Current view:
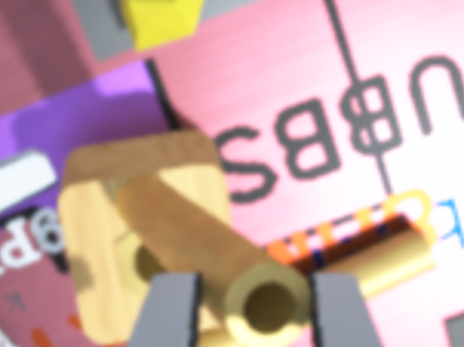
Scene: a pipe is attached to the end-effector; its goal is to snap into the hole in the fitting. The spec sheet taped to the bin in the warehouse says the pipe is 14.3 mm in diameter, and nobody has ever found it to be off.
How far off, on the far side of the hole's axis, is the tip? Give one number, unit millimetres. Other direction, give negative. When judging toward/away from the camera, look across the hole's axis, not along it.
-18.3

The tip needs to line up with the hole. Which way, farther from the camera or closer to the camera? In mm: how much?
farther, 18.3 mm

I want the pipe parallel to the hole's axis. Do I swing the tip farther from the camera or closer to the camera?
closer

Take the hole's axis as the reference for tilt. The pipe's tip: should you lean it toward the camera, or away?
toward

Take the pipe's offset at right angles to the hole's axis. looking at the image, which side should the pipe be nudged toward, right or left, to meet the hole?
right

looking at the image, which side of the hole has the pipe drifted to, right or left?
left
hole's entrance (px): (161, 261)
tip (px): (143, 201)
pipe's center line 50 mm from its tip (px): (195, 246)
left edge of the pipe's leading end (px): (115, 205)
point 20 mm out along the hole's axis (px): (165, 296)
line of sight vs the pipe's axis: 16 degrees
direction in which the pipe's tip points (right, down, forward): [-0.32, -0.21, 0.92]
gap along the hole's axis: 3.1 mm
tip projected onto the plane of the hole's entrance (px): (143, 197)
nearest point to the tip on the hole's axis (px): (162, 266)
